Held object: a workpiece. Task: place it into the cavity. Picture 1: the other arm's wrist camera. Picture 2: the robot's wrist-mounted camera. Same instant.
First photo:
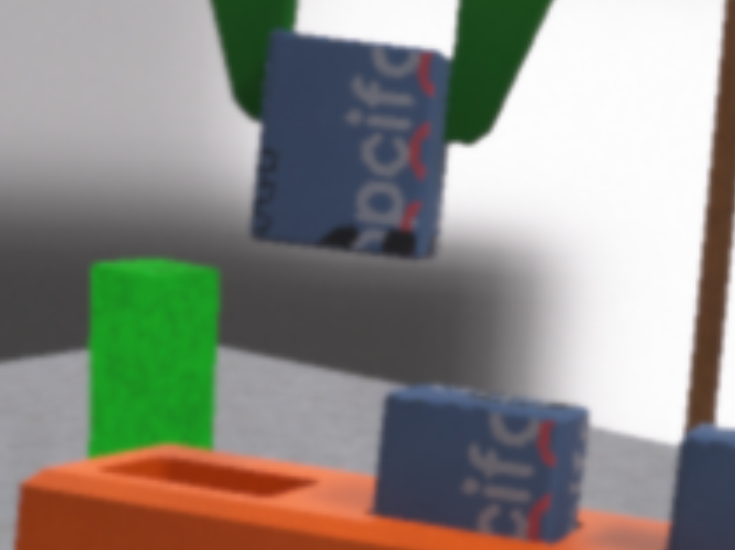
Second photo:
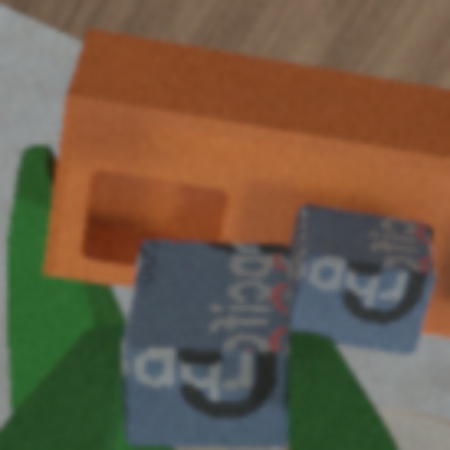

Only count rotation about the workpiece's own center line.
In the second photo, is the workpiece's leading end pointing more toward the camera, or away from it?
Away
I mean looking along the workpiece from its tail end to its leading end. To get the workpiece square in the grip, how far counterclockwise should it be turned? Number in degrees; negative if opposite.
0.0
